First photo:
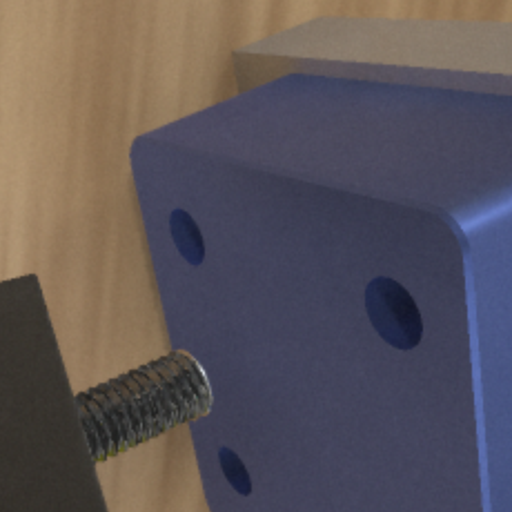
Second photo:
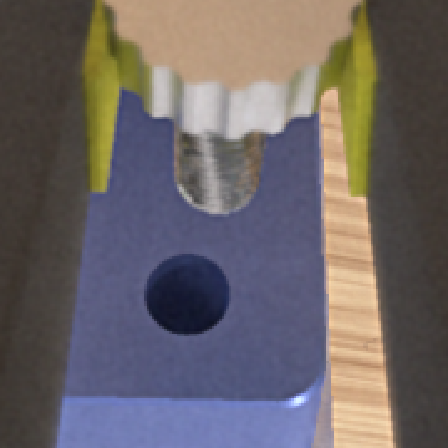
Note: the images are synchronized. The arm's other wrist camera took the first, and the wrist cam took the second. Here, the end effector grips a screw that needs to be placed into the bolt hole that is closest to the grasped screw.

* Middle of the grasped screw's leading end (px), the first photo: (193, 381)
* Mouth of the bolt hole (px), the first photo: (392, 313)
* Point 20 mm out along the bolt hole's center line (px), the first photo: (250, 383)
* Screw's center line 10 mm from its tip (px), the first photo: (114, 416)
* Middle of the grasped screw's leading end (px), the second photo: (217, 176)
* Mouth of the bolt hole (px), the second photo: (187, 293)
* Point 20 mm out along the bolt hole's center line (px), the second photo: (183, 210)
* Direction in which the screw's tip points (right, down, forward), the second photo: [-0.01, 0.59, 0.81]
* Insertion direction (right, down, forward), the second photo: [0.03, 0.59, 0.80]
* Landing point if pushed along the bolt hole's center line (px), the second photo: (218, 292)
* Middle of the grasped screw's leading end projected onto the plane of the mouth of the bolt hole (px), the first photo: (388, 287)
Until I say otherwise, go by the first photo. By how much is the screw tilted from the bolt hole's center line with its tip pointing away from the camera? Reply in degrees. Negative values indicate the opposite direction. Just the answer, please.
1
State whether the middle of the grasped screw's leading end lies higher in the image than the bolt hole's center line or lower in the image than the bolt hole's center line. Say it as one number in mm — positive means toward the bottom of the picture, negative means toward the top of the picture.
-2.9
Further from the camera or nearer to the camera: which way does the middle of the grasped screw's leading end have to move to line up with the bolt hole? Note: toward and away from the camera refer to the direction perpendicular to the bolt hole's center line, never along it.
Further
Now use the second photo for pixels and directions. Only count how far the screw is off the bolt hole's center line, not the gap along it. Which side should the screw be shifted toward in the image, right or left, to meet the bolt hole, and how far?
Left, 3.3 mm
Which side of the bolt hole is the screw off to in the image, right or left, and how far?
Right, 3.3 mm
